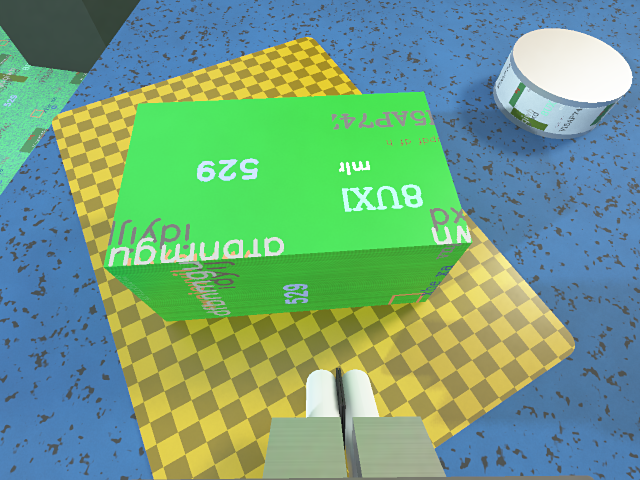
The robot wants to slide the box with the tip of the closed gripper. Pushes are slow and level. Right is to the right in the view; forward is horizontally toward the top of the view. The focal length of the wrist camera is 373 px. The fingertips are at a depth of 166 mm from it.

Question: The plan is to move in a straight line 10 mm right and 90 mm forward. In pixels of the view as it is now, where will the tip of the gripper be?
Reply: (351, 219)

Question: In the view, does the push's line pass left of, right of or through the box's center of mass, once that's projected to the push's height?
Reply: Right of it

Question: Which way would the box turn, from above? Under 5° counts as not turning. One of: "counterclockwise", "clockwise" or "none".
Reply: counterclockwise
